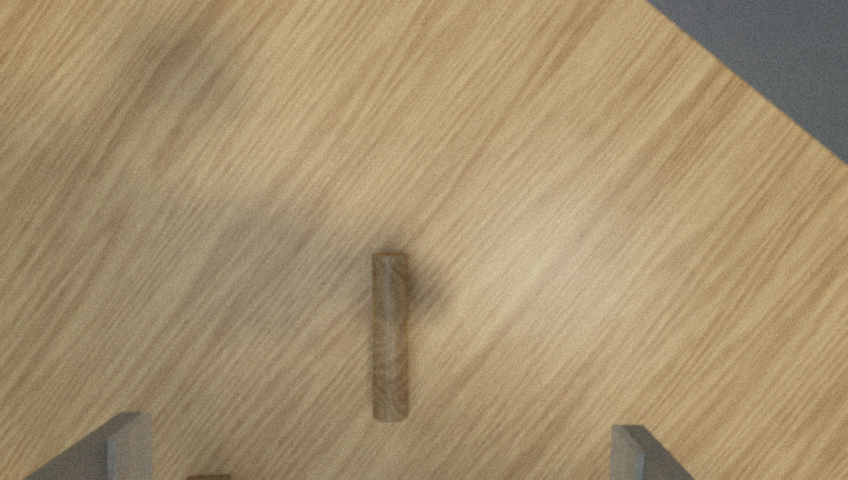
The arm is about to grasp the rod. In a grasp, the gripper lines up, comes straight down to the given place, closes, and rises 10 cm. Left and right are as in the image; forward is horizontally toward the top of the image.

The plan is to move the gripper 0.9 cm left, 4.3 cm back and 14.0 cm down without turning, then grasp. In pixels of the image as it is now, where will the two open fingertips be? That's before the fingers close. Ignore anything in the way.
[277, 406] and [497, 412]

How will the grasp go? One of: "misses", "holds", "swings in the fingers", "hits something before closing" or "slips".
holds
